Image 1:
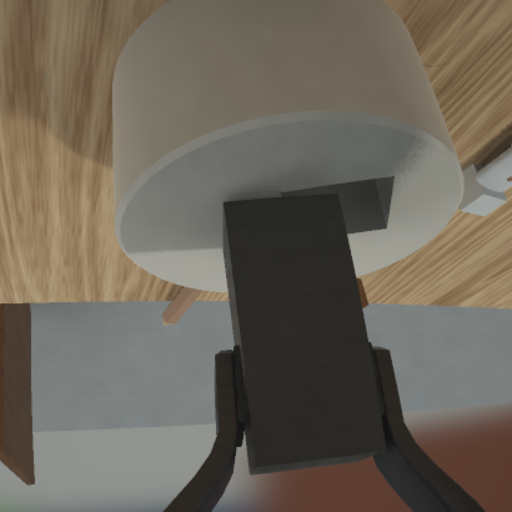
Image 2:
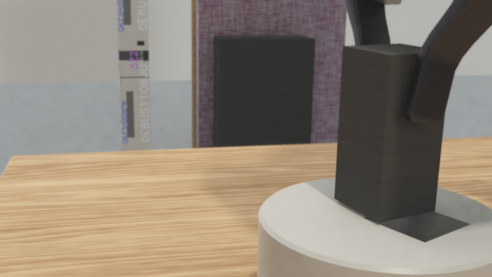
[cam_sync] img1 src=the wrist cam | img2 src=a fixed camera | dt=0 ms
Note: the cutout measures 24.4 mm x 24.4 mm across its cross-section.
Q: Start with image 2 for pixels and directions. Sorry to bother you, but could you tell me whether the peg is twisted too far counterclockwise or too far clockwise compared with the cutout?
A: Clockwise

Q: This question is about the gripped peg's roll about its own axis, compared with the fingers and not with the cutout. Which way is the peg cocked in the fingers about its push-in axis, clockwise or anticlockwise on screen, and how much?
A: anticlockwise, 2°

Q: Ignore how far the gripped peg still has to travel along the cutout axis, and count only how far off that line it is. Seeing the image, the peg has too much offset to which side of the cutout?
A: The left

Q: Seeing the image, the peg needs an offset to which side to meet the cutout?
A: The right

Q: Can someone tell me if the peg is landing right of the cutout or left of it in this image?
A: It's landing left of it.

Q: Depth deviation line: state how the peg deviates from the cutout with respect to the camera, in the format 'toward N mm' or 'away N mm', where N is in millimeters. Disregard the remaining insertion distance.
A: away 9 mm

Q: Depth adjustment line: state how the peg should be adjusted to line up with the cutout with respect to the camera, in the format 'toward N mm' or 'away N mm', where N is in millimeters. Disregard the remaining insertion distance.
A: toward 9 mm

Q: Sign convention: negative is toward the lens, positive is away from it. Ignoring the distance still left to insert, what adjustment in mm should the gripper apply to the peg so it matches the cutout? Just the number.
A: -9
